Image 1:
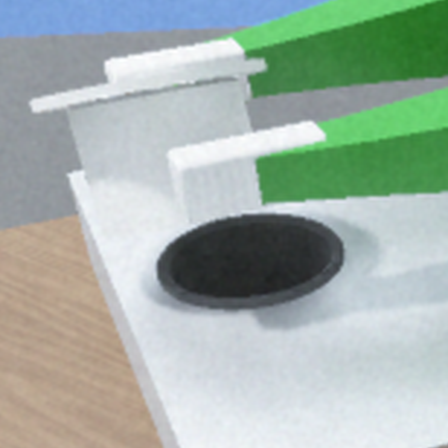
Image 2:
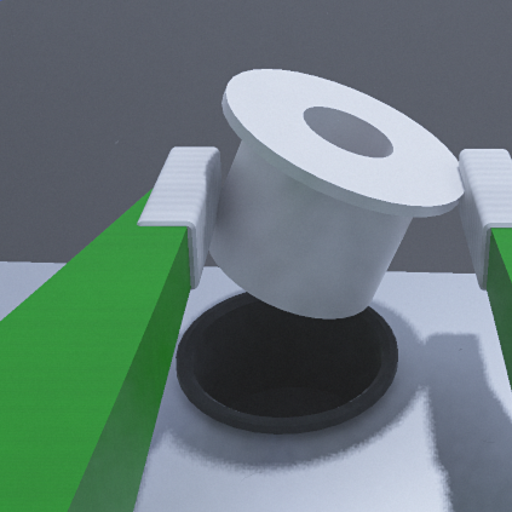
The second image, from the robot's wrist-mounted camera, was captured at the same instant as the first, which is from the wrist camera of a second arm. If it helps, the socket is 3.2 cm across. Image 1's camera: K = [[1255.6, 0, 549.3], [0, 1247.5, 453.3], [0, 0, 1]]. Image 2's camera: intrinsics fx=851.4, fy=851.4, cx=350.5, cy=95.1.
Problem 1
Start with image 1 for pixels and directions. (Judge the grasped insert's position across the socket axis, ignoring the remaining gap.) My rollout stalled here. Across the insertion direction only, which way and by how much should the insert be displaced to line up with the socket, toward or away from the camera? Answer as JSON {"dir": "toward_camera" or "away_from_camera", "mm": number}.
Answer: {"dir": "away_from_camera", "mm": 1.9}

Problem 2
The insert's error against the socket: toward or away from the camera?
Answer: Toward

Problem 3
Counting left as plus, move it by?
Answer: -10.6 mm

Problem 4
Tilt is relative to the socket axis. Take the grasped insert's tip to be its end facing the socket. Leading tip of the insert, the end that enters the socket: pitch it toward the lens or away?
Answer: Away

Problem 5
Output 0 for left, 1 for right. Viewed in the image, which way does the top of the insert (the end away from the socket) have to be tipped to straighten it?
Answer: 1

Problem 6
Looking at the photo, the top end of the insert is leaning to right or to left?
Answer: left
